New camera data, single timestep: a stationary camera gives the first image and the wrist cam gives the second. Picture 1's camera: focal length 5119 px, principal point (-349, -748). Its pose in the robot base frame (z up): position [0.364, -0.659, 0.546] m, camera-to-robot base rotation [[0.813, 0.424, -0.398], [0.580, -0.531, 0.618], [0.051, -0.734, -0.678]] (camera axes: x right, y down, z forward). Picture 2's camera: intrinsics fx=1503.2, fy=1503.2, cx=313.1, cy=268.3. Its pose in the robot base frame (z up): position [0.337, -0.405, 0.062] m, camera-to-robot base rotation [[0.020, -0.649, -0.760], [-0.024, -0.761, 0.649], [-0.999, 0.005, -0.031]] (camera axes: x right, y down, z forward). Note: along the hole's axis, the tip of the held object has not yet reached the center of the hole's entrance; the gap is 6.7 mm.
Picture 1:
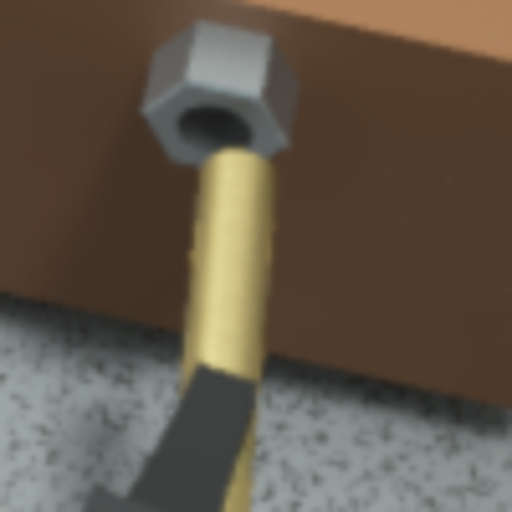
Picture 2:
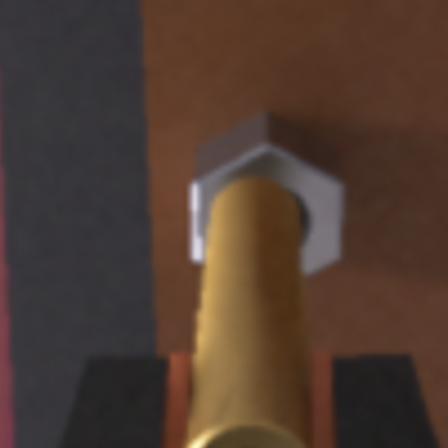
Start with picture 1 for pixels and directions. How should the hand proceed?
Tilt the held object's rear end 5° to the left, pivoting on its tip. Move the held object 3.8 mm to the left and 1.2 mm further from the camera. Then guide it straight in.
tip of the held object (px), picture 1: (238, 175)
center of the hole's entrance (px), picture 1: (214, 130)
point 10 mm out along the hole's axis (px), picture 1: (201, 196)
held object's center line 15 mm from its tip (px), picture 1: (229, 278)
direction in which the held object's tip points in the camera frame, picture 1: [0.15, -0.66, 0.73]
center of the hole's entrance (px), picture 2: (267, 223)
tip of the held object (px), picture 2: (255, 219)
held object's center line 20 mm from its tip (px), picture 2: (253, 301)
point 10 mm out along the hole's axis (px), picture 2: (268, 268)
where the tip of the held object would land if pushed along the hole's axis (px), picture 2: (255, 190)
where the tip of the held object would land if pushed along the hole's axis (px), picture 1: (247, 131)
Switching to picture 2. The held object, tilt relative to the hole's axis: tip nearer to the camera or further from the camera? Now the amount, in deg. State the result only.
5° further
